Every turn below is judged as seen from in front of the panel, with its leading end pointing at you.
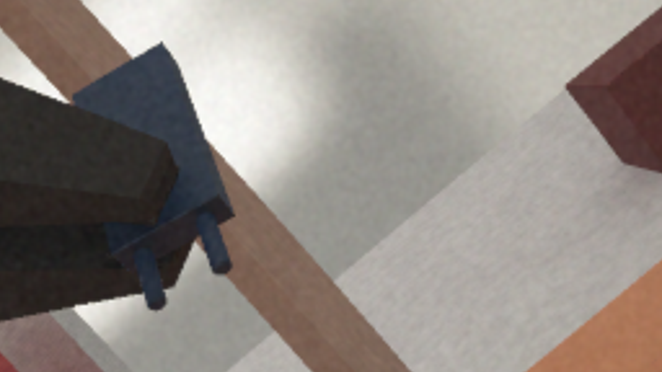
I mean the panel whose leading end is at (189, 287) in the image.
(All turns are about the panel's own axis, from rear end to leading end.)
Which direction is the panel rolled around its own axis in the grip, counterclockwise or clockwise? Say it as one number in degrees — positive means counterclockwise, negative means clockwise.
+15
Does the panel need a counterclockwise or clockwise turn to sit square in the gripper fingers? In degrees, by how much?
15° clockwise
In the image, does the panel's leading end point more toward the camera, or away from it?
toward
